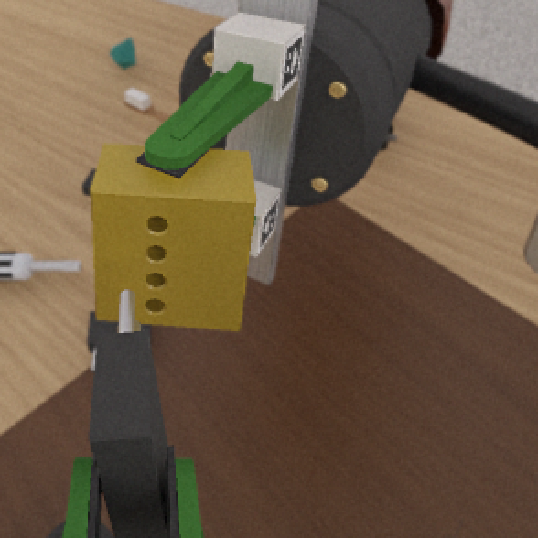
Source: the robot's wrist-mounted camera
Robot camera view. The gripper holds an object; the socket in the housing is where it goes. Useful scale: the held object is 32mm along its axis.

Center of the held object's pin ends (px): [135, 339]
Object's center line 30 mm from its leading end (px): [134, 492]
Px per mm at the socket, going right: 4.5
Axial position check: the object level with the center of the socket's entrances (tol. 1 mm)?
No
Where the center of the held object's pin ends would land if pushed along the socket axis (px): [141, 290]
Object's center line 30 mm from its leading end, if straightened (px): [117, 495]
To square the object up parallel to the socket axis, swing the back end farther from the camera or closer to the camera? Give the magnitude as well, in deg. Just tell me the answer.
Farther, 2.3 degrees
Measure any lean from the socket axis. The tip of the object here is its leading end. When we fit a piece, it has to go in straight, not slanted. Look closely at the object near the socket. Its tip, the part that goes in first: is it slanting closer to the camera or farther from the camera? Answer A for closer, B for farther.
B
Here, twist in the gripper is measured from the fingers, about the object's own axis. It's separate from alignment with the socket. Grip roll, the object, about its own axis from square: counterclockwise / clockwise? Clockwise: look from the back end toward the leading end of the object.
Counterclockwise
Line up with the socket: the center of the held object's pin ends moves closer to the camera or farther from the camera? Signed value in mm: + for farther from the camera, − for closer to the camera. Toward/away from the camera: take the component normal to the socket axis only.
-7
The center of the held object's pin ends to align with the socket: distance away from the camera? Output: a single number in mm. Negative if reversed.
-7
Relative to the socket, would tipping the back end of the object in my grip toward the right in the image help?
No
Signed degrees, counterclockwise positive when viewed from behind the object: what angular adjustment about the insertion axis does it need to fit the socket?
-8.0
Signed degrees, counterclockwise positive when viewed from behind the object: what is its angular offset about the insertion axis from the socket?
+8.0
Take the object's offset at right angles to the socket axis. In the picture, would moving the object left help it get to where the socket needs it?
No
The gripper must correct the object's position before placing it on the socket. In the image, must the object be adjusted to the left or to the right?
To the right
